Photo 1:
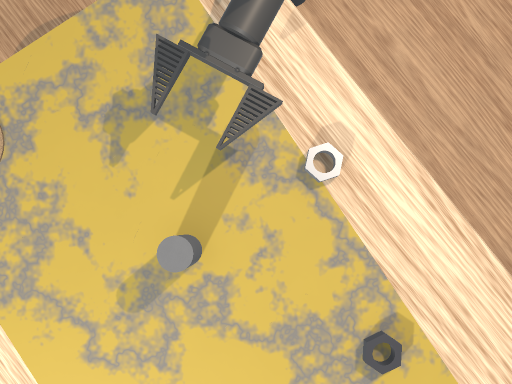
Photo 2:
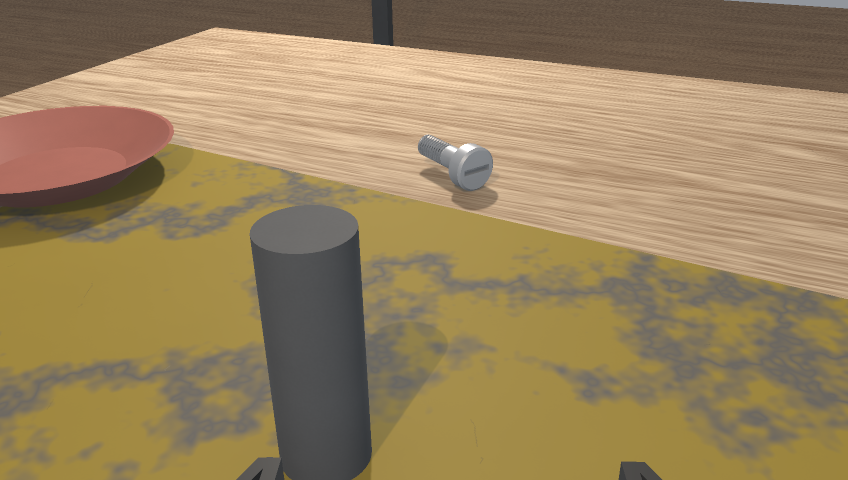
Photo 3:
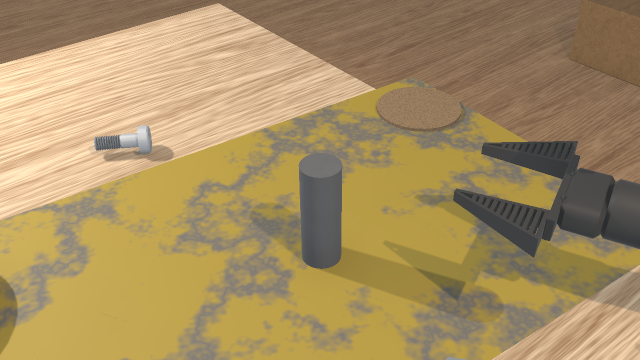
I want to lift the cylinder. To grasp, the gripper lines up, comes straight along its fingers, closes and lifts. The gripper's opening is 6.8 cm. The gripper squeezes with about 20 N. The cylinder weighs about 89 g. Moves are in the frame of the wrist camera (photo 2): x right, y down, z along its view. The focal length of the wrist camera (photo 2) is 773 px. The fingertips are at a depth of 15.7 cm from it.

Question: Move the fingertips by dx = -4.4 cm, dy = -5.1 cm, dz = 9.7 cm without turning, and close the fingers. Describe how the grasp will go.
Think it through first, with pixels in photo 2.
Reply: Open fingertips: (205, 228) and (411, 229)
Their height above the table: 10.0 cm
Way in: clear.
The fingers overlap it by 1.6 cm from their tips.
Width at the pads: 3.5 cm
Once gripped, the pads press on it about 5° from head-on.
Weight: about 89 g
Center of mass: (316, 350)
The pads can hold that.
Answer: It's held firmly, and lifts cleanly.
